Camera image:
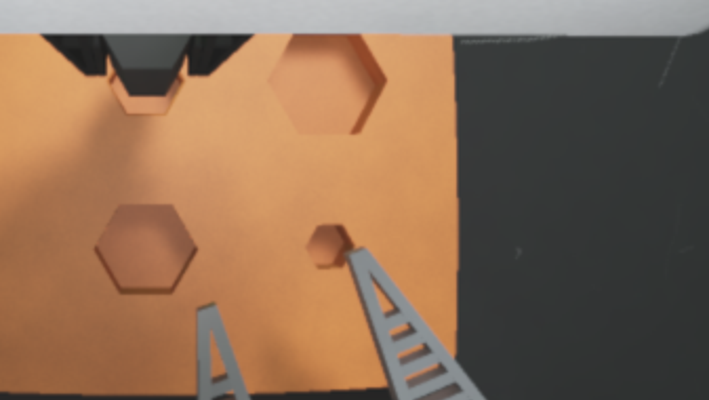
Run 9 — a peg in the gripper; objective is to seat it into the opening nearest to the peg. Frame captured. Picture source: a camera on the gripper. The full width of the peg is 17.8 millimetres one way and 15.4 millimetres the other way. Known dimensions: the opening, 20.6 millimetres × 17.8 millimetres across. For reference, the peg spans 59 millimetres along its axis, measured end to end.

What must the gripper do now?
It's lined up and straight, so push it straight in.
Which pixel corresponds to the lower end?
[147, 66]
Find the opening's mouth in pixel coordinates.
[145, 80]
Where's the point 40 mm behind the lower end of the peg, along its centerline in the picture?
[147, 41]
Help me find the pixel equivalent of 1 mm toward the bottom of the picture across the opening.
3.6
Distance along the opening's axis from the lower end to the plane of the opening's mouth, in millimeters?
Hard to tell from nearly end-on: probably 18 to 43 mm. A look from the side would settle it.
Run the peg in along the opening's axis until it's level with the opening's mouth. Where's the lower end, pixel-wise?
[147, 77]
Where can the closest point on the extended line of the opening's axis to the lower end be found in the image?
[145, 69]
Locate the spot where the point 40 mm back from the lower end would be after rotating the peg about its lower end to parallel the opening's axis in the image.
[147, 41]
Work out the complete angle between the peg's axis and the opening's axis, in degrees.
0.2°
